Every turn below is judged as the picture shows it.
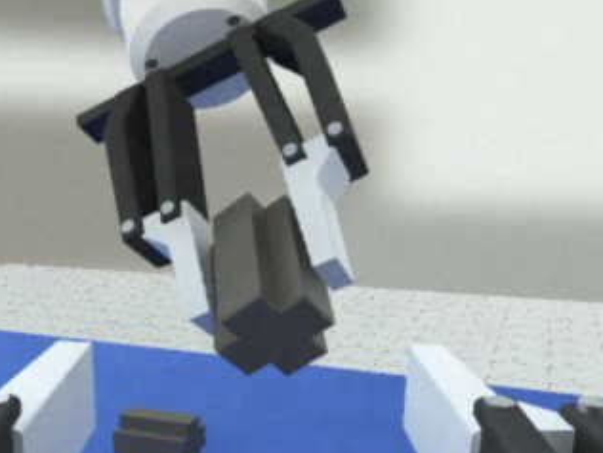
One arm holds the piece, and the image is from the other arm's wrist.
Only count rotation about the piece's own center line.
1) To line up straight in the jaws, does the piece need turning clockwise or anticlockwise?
Clockwise
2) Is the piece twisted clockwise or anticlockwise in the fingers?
Anticlockwise
